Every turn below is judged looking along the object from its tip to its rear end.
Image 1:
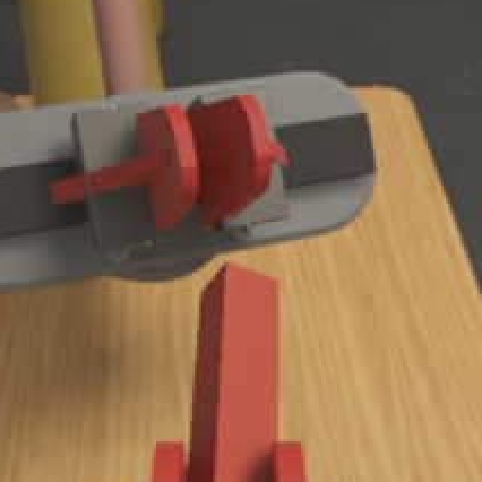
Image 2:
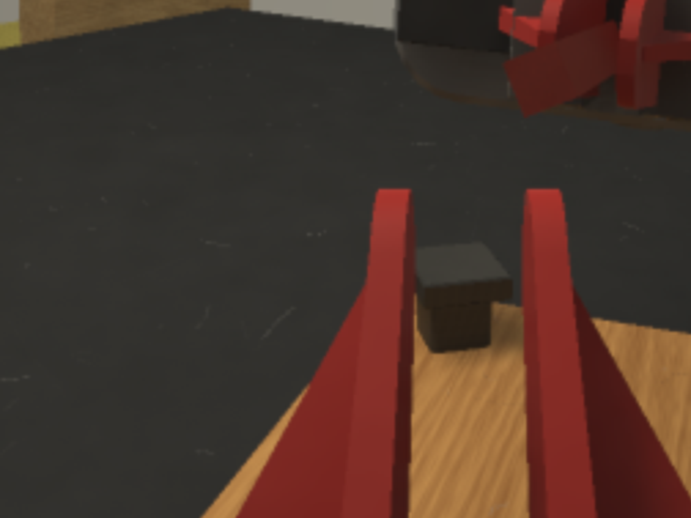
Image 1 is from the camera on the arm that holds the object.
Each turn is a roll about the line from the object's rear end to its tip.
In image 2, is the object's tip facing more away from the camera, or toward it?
toward

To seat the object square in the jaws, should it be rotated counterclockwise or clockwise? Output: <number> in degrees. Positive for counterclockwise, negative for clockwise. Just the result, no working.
-27

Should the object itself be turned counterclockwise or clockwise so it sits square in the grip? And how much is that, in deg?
27 deg clockwise
